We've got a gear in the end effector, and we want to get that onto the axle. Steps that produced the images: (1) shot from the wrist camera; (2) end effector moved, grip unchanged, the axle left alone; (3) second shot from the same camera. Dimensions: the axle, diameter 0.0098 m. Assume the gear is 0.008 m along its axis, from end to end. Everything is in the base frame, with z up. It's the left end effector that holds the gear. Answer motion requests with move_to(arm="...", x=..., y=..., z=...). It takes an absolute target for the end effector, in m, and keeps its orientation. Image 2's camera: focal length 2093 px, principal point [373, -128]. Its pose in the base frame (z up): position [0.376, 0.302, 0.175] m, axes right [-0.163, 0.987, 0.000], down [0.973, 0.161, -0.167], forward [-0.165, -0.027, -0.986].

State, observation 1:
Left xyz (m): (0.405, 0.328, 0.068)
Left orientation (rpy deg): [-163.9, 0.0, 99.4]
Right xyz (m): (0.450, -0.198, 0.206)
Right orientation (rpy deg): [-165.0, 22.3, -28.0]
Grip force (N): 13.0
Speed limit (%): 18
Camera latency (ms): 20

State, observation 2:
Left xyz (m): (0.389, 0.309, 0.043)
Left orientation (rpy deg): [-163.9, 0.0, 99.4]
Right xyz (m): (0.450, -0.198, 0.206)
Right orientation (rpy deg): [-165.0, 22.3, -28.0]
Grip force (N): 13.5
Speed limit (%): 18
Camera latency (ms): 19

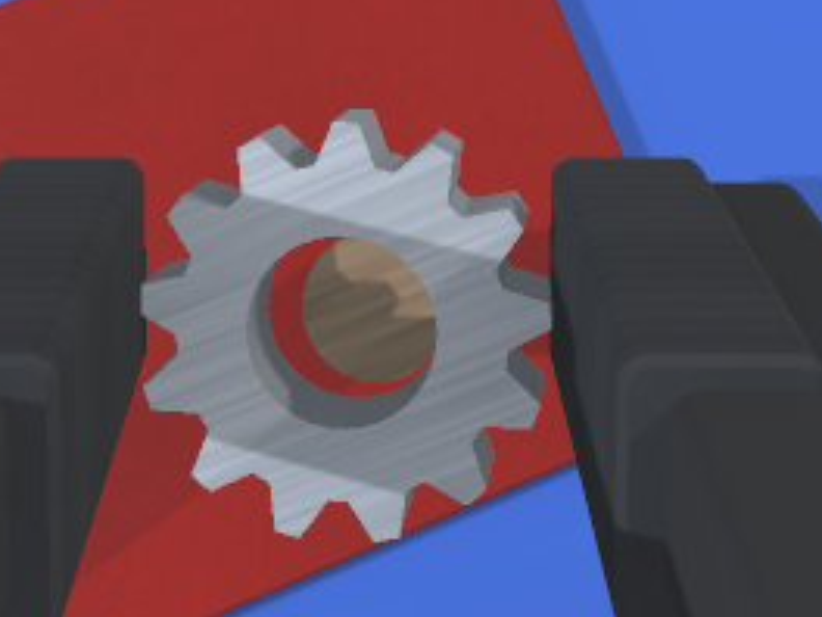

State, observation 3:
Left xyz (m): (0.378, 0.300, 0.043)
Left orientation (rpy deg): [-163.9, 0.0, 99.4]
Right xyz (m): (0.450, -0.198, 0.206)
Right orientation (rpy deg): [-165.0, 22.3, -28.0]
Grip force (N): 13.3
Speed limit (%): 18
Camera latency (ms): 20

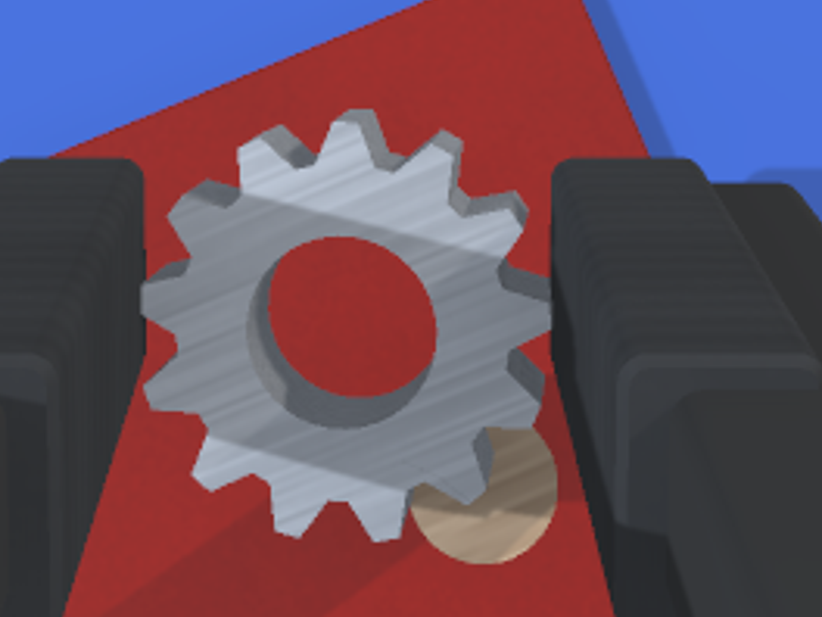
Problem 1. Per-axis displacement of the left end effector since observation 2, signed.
(-0.011, -0.009, 0.000)
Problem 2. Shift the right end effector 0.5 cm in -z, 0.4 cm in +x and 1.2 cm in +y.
move_to(arm="right", x=0.454, y=-0.186, z=0.201)
